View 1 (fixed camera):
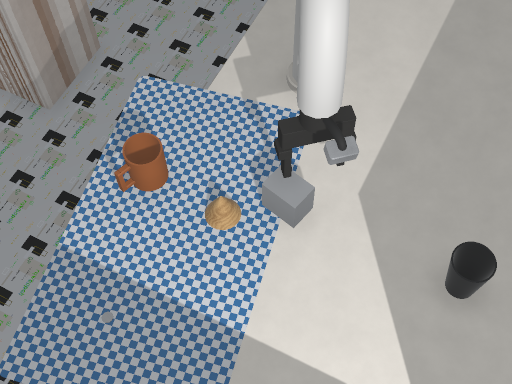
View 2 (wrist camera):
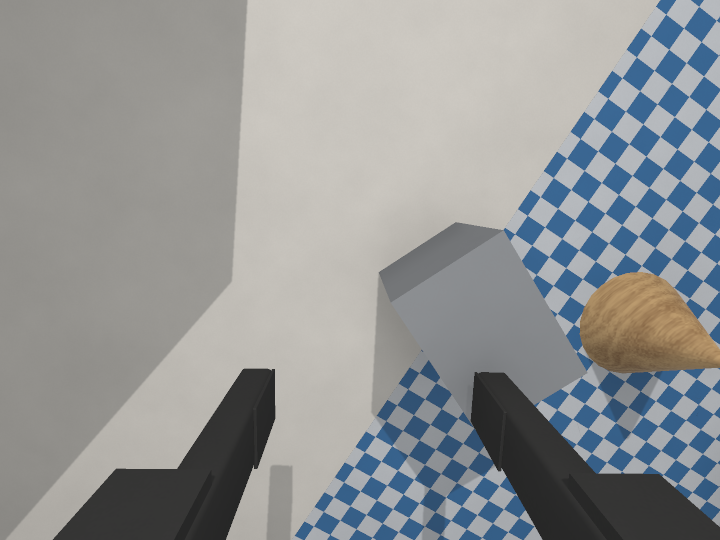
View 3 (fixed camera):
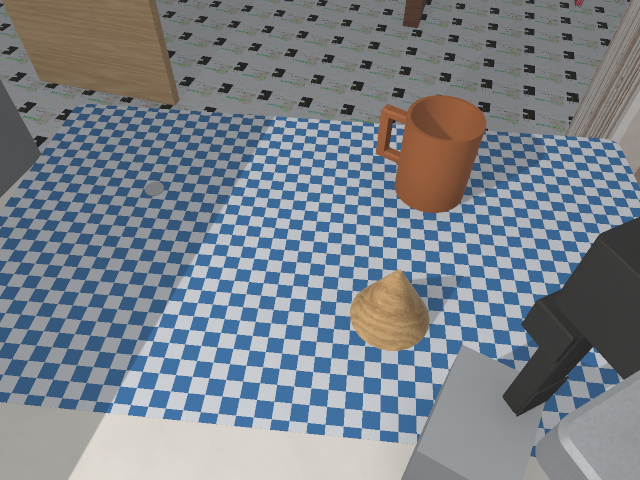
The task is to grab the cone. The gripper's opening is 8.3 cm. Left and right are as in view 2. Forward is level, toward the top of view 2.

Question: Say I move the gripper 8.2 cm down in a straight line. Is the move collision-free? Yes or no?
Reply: No
